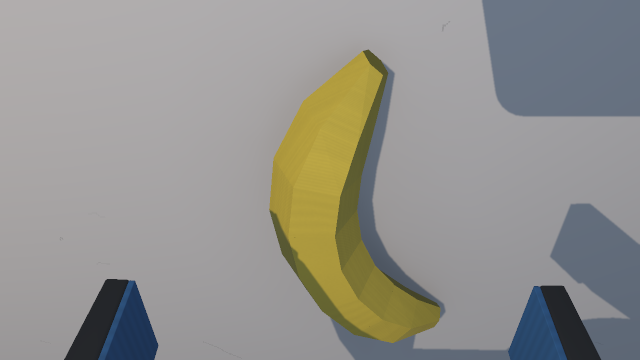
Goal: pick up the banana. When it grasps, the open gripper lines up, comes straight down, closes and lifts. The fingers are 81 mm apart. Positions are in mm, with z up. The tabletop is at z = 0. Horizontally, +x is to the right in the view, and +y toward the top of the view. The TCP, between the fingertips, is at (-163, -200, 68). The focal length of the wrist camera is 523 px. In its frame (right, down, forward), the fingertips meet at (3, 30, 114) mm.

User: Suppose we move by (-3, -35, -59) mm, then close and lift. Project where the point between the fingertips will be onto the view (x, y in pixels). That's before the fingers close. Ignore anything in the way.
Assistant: (322, 234)

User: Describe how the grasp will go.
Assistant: It's held firmly, and lifts cleanly.

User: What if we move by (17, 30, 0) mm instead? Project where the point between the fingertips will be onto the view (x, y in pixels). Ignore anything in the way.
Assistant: (428, 218)

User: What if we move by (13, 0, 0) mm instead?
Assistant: (393, 318)

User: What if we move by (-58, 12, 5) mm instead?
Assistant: (43, 296)

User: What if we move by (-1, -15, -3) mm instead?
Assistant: (326, 342)
